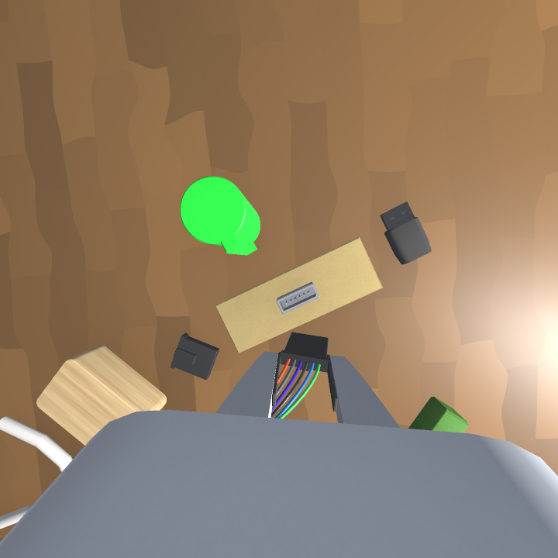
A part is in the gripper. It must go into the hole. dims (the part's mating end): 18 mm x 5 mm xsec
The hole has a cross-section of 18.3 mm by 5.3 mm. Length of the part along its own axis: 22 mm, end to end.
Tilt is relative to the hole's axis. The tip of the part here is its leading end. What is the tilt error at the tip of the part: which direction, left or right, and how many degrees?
Right, 9°

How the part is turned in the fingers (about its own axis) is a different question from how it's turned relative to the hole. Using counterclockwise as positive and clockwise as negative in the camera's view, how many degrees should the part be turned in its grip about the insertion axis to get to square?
+2°

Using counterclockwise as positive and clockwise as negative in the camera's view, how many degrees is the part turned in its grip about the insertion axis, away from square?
-2°

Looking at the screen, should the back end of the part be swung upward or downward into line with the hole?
upward

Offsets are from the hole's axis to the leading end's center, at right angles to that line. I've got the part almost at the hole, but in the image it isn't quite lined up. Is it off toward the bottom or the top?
bottom

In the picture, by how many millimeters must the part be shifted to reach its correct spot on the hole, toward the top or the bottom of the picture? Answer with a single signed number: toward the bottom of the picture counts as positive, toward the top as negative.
-19 mm

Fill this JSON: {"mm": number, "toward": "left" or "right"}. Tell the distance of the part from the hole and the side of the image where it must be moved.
{"mm": 6, "toward": "left"}

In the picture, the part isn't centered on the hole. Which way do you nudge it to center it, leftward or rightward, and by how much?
Leftward, 6 mm

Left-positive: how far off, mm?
-6 mm

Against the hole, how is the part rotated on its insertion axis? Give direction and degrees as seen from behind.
Clockwise 31°

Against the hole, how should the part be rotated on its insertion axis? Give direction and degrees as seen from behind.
Anticlockwise 31°
